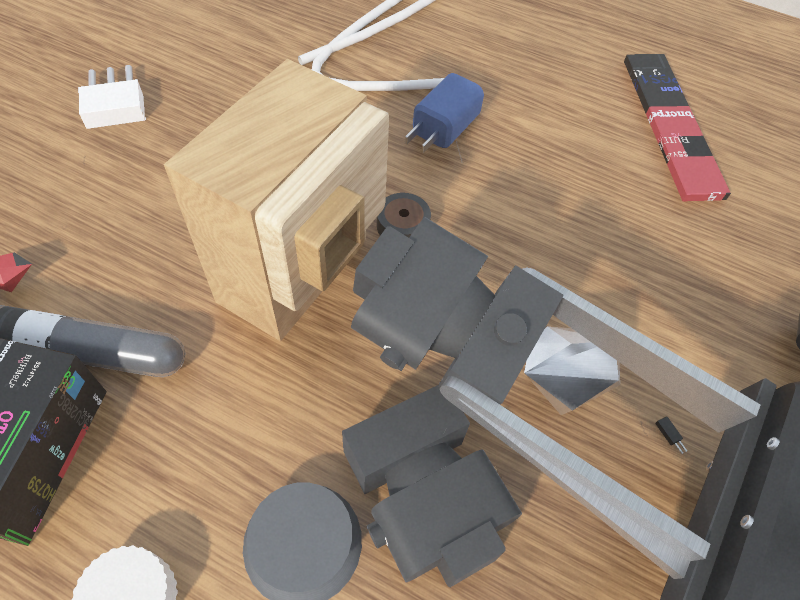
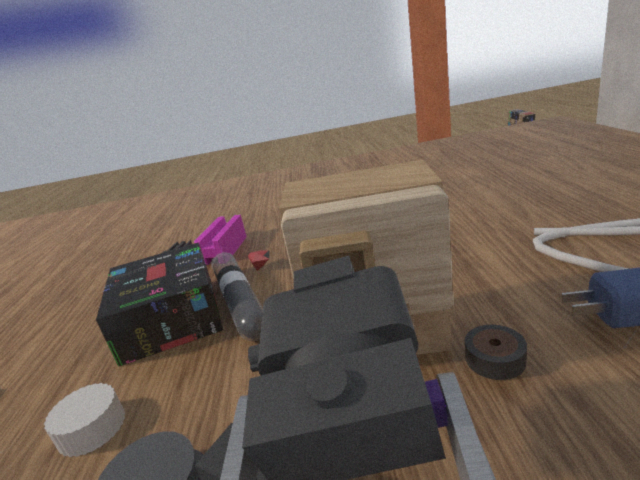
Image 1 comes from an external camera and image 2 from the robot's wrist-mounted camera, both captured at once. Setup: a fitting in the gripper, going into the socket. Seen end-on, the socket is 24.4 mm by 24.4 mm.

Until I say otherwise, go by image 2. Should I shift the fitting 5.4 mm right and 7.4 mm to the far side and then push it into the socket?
No. Tilt the fitting's tail end 9° to the near side, pivoting on its tip. Turn it 8° clockwise, as seen from its tail end. Then make that move, and push it straight in.

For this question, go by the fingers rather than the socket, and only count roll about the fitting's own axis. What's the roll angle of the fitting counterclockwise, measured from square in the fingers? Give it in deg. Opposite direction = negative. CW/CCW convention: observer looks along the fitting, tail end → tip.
8

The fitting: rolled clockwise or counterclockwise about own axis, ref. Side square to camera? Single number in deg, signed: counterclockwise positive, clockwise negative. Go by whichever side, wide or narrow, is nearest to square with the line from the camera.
12
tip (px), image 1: (369,259)
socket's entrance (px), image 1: (343,245)
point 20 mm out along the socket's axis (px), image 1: (381,266)
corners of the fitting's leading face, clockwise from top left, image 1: (387,226), (381,250), (352,290), (355,268)
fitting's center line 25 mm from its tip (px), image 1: (419,291)
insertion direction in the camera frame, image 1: [-0.85, -0.47, 0.24]
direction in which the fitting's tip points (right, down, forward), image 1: [-0.84, -0.53, 0.09]
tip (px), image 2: (329,283)
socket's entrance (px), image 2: (340,278)
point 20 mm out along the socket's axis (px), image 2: (343,301)
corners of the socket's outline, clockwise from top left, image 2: (310,259), (362,251), (369,295), (320,303)
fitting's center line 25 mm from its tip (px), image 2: (333,325)
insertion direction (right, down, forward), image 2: [-0.01, -0.42, 0.91]
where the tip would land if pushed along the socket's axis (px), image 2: (328,265)
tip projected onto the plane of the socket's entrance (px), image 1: (336,241)
